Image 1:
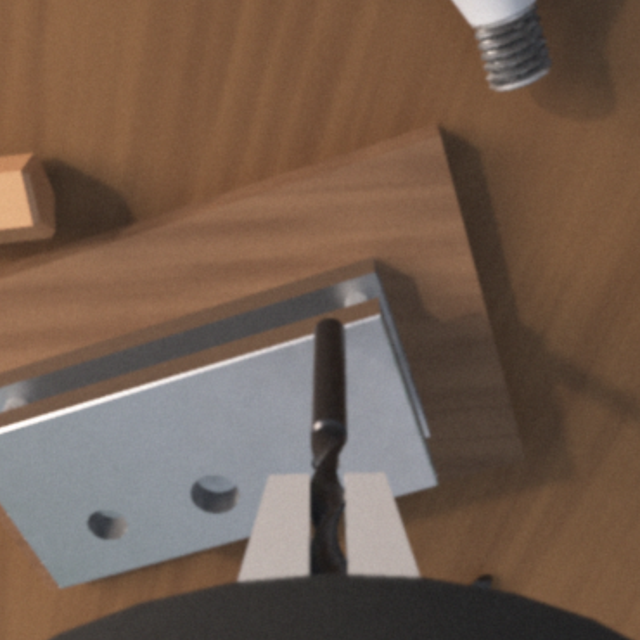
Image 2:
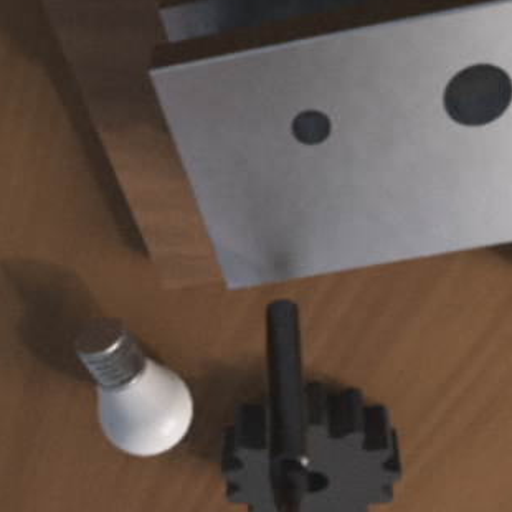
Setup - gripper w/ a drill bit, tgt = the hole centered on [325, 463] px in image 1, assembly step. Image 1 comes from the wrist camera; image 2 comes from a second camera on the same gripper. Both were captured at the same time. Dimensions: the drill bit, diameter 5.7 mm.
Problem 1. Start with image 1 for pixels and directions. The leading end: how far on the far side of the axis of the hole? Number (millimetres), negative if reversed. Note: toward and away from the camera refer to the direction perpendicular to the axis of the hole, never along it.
-33
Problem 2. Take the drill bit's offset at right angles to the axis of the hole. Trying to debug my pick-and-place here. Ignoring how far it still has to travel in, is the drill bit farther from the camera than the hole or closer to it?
Closer
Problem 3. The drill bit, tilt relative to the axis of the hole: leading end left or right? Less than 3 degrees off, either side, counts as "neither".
neither
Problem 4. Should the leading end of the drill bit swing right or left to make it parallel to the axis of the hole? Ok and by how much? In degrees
1.0 degrees left
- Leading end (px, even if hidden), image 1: (329, 330)
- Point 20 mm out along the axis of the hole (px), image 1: (327, 525)
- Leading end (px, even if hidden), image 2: (282, 309)
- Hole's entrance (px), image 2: (311, 127)
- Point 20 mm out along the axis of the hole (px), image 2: (316, 212)
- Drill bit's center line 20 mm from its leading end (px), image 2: (285, 398)
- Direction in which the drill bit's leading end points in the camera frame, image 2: [-0.05, -0.72, 0.69]
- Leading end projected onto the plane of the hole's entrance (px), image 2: (281, 291)
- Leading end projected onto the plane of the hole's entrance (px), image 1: (329, 319)
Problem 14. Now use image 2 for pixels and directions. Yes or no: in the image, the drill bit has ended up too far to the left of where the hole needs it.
Yes
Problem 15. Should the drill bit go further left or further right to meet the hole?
right
